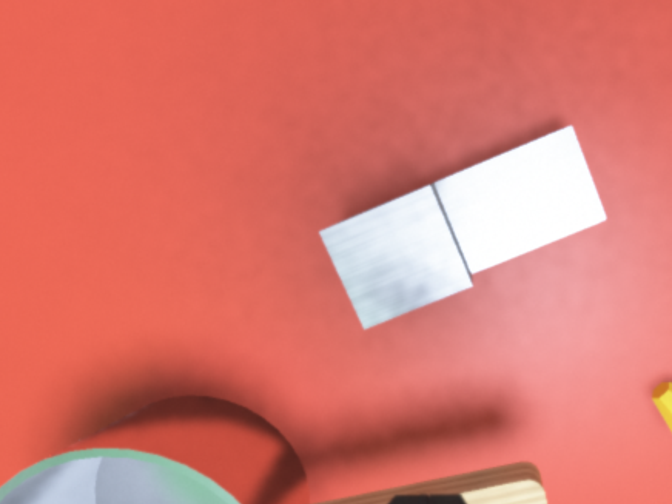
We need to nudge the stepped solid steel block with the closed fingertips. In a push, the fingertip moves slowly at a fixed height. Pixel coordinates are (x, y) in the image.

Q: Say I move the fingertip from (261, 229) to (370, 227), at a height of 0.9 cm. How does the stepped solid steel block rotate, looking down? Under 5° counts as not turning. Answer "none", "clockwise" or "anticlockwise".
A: none
